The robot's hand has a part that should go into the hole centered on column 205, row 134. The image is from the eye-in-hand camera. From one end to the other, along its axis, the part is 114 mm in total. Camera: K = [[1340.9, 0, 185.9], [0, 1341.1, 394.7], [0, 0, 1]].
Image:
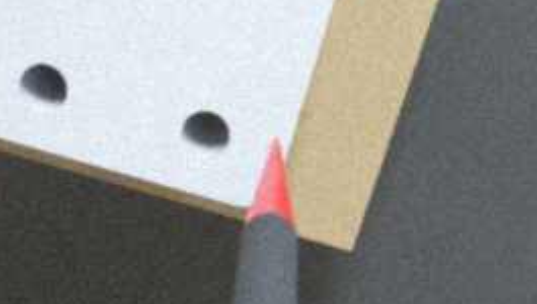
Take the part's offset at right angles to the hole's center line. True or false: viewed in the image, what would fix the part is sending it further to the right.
False

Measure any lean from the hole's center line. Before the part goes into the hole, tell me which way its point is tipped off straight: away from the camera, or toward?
Away

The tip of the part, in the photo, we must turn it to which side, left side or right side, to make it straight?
right

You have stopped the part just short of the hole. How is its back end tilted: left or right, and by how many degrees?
Right, 2°

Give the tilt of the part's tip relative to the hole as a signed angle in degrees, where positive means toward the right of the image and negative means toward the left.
-2°

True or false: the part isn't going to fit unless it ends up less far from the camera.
False

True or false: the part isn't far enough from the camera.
True

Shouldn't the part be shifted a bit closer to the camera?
No
